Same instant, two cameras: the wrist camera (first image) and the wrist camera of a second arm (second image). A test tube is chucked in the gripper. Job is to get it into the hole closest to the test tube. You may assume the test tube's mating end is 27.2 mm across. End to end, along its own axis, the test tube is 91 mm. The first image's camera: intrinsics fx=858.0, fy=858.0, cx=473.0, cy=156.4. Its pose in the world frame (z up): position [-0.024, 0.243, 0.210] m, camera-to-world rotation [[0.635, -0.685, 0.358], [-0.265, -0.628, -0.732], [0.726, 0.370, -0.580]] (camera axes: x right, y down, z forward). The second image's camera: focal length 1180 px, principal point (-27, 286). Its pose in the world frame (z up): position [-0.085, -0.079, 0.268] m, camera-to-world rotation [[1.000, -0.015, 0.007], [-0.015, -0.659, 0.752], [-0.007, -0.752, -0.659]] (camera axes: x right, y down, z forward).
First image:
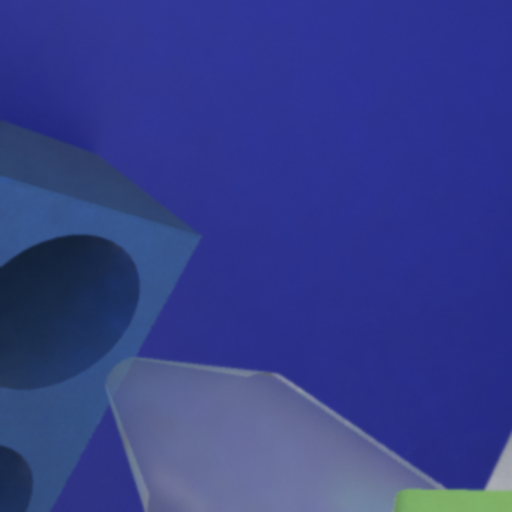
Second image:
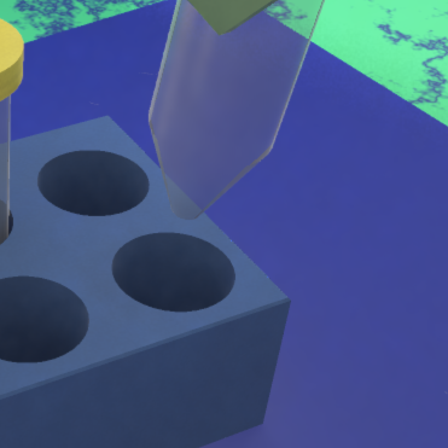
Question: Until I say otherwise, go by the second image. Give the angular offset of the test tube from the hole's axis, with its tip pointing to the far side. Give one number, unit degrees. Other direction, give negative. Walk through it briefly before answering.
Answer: Tip at (185, 209)
30 mm back along its center line: (217, 105)
If it were straight, that would be at (201, 97)
The difference has a component of 5.7 px to the near side
At about 2.53 px/mm, that's 5.7 / 2.53 = 2.3 mm
Its rear end leans asin(2.3 / 30) = 4° that way, so its tip points to the far side
So: 4
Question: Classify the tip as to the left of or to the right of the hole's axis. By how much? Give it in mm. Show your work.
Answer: Tip at (185, 209), hole at (173, 270)
Gap along the axis ≈ 20.1 mm
Pushed straight in, it lands at (176, 276)
Its miss has a component of 4.1 px right
Scale that way ≈ 4.21 px/mm
Offset = 4.1 / 4.21 = 1.0 mm
So: Right, 1.0 mm
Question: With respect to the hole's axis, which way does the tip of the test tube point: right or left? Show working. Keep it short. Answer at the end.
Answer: Tip at (185, 209)
30 mm back along its center line: (217, 105)
If it were straight, that would be at (201, 97)
The difference has a component of 16.8 px right
At about 4.81 px/mm, that's 16.8 / 4.81 = 3.5 mm
Its rear end leans asin(3.5 / 30) = 7° that way, so its tip points left
So: Left
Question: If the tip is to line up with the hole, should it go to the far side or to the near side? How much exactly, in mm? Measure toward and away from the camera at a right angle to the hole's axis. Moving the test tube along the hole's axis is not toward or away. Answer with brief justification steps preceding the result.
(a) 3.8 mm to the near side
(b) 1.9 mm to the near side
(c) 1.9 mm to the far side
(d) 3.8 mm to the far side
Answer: The second image: tip at (185, 209), hole at (173, 270)
The first image: tip at (124, 376), hole at (58, 312)
Let g be the gap along the axis, d the offset away from the second image's camera, and s the offset to the right in the second image
s ≈ 1.0 mm
In the second image it looks 14.2 mm out along the axis: 0.77 g + 0.64 d = 14.2
In the first image it looks 14.4 mm out along the axis: 0.64 g - 0.76 d + 0.1 s = 14.4
Solving: g = 20.0 mm, d = -1.9 mm
So: c
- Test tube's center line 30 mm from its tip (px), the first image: (253, 477)
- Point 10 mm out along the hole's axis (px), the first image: (85, 341)
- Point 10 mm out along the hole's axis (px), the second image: (177, 238)
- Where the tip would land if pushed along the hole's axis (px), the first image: (67, 316)
